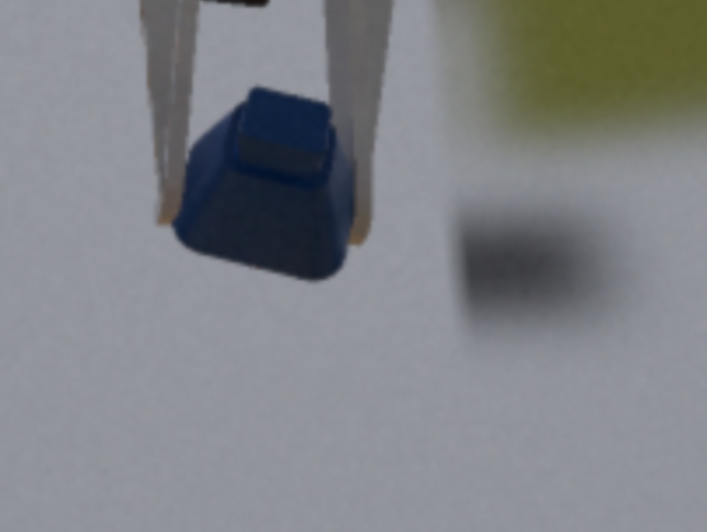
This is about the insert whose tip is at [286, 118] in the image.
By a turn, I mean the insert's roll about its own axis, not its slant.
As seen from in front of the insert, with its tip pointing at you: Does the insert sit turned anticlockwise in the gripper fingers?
No
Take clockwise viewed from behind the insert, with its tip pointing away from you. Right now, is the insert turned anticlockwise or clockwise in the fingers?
Anticlockwise
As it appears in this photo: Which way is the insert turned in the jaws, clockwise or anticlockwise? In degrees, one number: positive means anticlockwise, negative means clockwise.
-11
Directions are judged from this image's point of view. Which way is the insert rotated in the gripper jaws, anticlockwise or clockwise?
Clockwise
